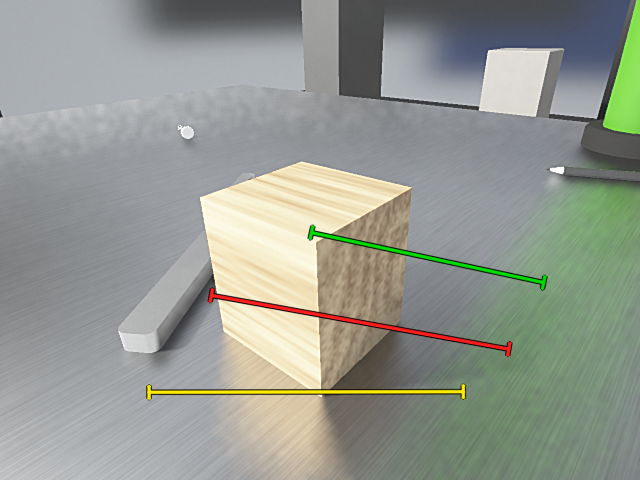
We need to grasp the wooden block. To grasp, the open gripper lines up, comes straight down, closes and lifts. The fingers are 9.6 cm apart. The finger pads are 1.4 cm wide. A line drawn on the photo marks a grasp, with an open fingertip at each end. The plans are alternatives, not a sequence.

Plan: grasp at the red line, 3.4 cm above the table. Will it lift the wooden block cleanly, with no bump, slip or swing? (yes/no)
no

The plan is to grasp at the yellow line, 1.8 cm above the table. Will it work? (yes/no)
no
